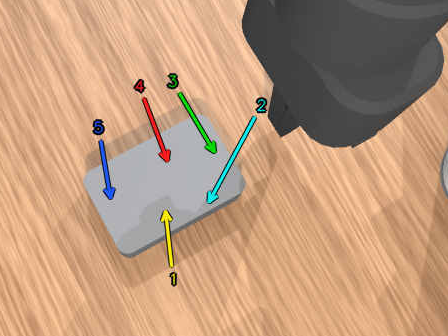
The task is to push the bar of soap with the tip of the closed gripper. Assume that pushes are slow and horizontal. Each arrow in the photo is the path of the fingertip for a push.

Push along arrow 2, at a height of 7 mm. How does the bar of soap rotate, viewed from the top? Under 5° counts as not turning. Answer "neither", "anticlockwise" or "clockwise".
clockwise
